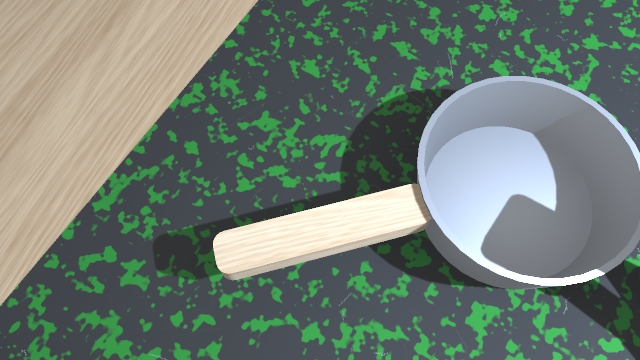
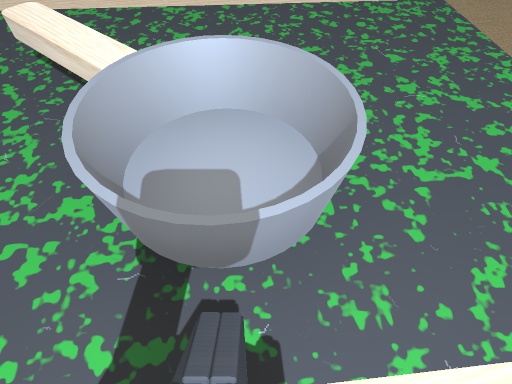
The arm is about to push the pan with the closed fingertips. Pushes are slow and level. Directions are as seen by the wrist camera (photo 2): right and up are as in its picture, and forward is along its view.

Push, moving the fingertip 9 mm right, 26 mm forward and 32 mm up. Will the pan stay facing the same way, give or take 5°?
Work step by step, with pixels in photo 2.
The push goes from (221, 332) to (251, 226).
In photo 2, it goes mostly up.
The center of mass is at (208, 142). Projected to the push's height, it's at (209, 151).
The push's line passes right of the center of mass.
Pushing up, right of the center of mass, turns it counterclockwise.
Answer: No

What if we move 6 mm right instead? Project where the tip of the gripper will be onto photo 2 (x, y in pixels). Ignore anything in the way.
(239, 332)

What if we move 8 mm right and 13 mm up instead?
(244, 291)

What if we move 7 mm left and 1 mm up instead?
(199, 330)
